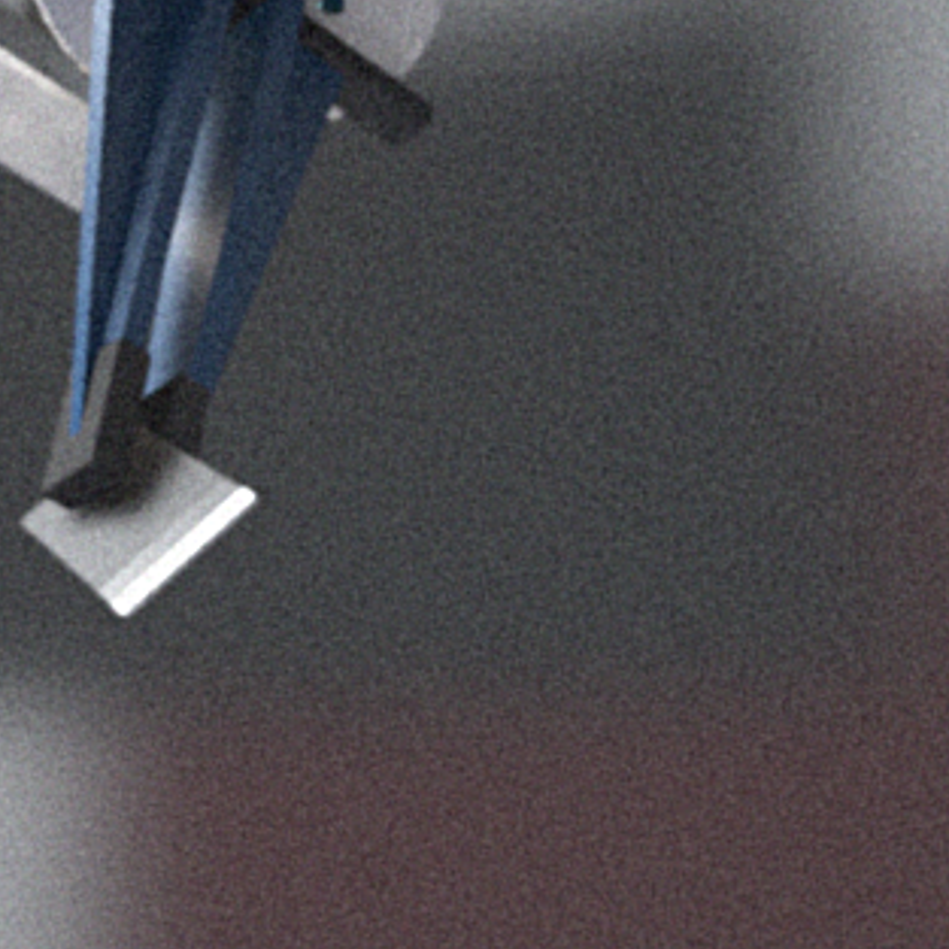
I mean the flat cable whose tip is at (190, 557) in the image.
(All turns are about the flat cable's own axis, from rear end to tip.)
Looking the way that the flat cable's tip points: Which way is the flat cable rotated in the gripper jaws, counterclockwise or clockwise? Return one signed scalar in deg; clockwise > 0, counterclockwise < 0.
-19.9
